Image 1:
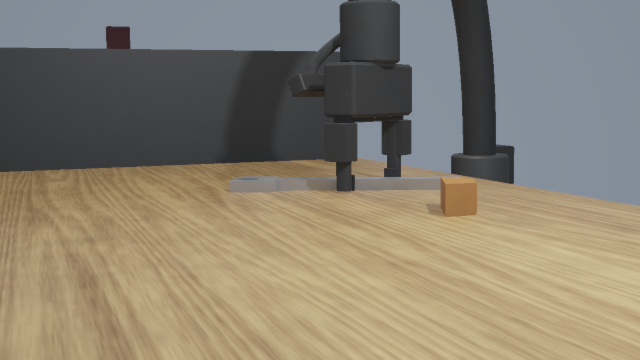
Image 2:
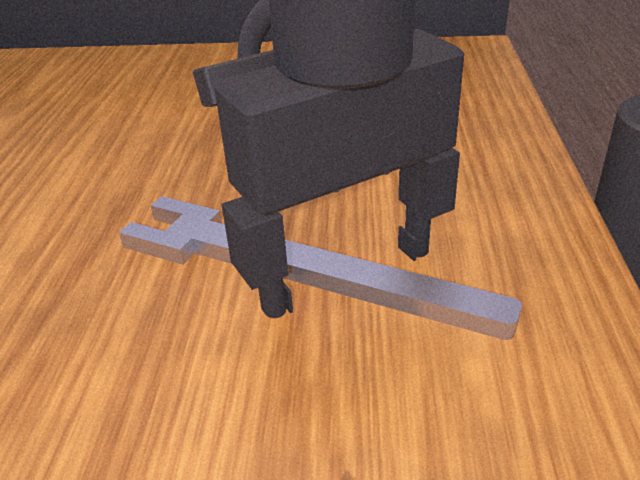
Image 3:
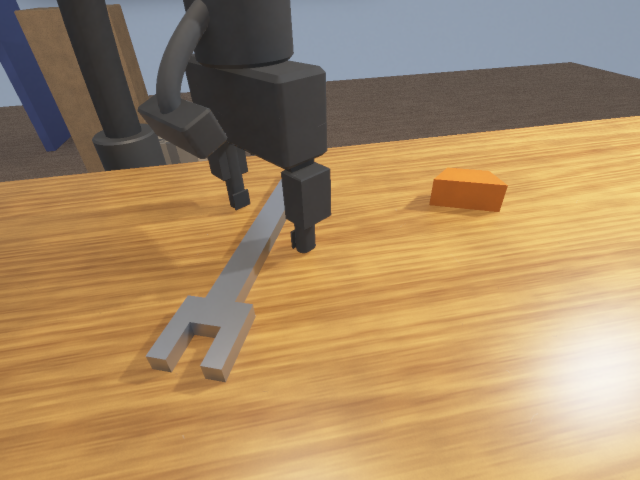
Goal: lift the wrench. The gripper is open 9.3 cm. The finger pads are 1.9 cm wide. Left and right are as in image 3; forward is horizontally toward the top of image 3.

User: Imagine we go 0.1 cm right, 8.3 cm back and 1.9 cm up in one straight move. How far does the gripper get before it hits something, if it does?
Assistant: All the way
